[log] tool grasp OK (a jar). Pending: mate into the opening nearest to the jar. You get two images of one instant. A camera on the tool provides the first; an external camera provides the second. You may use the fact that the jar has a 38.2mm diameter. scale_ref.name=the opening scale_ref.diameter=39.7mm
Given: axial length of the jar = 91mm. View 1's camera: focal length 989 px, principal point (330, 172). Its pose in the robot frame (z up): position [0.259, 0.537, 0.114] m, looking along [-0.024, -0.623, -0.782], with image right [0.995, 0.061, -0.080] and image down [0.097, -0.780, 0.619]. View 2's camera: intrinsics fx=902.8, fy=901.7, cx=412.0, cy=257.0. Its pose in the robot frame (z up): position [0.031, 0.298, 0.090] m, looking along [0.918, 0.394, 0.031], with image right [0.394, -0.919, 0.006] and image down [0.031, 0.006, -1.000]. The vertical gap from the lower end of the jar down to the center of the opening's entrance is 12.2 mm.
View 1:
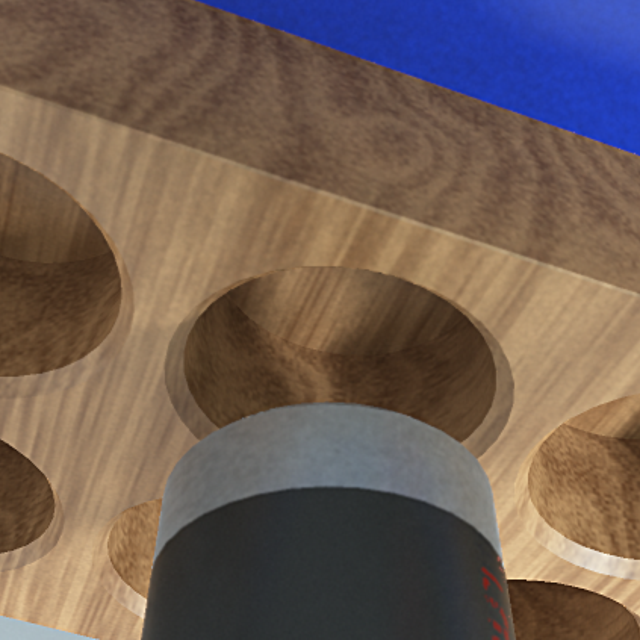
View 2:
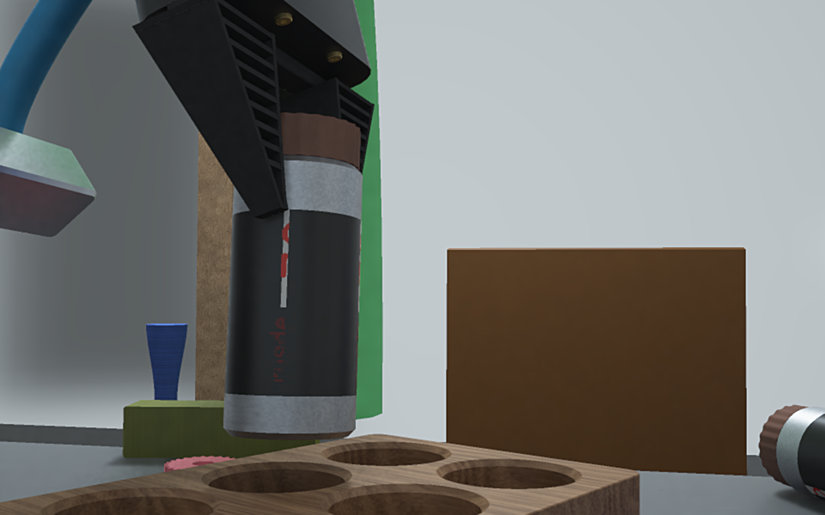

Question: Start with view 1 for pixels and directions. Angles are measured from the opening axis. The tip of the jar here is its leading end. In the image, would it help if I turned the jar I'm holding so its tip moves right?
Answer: Yes
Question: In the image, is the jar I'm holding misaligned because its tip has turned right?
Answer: No
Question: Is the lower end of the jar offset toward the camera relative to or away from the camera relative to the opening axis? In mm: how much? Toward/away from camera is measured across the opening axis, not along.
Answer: away, 3.9 mm
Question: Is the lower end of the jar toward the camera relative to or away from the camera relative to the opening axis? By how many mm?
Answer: away, 3.9 mm
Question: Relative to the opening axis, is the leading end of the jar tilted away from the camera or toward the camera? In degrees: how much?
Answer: away, 1 degree
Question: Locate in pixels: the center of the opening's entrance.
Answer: (337, 392)
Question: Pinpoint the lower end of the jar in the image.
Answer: (328, 496)
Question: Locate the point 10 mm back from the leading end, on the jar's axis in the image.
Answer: (328, 575)
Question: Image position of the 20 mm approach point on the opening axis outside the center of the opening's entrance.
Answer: (323, 538)
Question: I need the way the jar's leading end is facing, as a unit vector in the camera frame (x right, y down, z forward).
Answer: [0.00, -0.61, 0.79]
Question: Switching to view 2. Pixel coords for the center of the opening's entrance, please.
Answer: (277, 476)
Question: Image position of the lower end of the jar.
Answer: (289, 434)
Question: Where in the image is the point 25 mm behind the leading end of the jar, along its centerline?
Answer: (292, 348)
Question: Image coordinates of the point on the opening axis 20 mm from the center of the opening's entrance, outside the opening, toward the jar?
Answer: (278, 407)
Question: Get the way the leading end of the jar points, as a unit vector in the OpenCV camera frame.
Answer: [-0.02, 0.99, -0.11]
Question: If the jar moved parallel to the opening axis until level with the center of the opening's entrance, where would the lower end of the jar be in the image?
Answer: (289, 477)
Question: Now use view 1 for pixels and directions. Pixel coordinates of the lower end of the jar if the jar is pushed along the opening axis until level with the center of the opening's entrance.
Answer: (336, 412)
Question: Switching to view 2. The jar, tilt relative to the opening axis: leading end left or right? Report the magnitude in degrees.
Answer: left, 1 degree
